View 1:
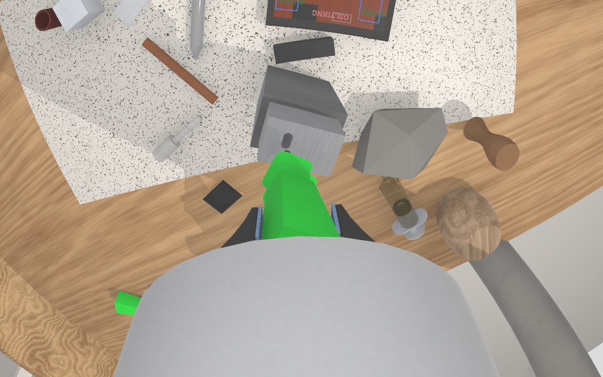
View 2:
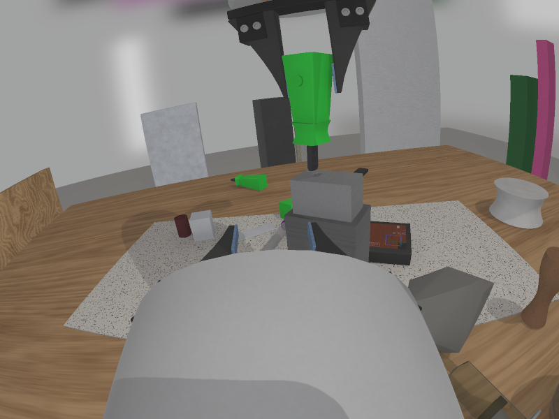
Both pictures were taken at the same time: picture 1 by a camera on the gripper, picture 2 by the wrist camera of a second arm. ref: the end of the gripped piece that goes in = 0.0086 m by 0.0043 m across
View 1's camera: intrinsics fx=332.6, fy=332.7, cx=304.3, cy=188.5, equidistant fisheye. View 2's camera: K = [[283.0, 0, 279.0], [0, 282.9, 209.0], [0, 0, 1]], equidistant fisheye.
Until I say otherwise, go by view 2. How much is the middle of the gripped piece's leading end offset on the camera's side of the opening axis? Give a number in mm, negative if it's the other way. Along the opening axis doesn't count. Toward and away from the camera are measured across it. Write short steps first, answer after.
View 2: tip at (313, 169), opening at (316, 174)
View 1: tip at (284, 156), opening at (286, 141)
Let g be the gap along the axis, d the offset away from view 2's camera, and s the offset to the right in view 2
s ≈ -2.3 mm
In view 2 it looks 3.4 mm out along the axis: 0.96 g + 0.29 d = 3.4
In view 1 it looks 7.5 mm out along the axis: 0.42 g - 0.9 d - 0.12 s = 7.5
Solving: g = 5.2 mm, d = -5.6 mm
=> 5.6

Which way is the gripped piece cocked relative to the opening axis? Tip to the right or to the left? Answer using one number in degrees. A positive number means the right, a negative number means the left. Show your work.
Tip at (313, 169)
50 mm back along its center line: (310, 91)
If it were straight, that would be at (306, 91)
The difference has a component of 3.6 px to the right
At about 1.66 px/mm, that's 3.6 / 1.66 = 2.2 mm
Its rear end leans asin(2.2 / 50) = 3° that way, so its tip points to the left
=> -3

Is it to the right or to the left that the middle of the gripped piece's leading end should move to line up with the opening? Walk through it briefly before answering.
Tip at (313, 169), opening at (316, 174)
Gap along the axis ≈ 5.3 mm
Pushed straight in, it lands at (313, 177)
Its miss has a component of 3.6 px to the left
Scale that way ≈ 1.52 px/mm
Offset = 3.6 / 1.52 = 2.4 mm
=> right

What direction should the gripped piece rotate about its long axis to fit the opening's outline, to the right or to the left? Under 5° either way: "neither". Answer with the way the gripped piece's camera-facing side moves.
right

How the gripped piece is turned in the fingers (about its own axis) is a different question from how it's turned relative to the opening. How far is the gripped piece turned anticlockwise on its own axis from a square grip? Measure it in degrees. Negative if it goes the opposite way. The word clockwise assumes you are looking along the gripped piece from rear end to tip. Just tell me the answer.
-29

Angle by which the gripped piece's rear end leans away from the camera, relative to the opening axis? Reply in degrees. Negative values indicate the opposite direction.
-1
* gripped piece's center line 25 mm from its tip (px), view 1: (288, 182)
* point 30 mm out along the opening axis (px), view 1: (288, 169)
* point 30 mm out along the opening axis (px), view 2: (313, 130)
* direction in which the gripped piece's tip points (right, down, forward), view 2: [0.07, 0.90, 0.42]
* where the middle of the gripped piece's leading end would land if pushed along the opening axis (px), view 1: (284, 151)

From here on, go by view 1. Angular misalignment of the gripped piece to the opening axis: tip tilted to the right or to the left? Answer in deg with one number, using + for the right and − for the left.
-3

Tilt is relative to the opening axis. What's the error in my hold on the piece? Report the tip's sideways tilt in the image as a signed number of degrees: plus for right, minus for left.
-3°
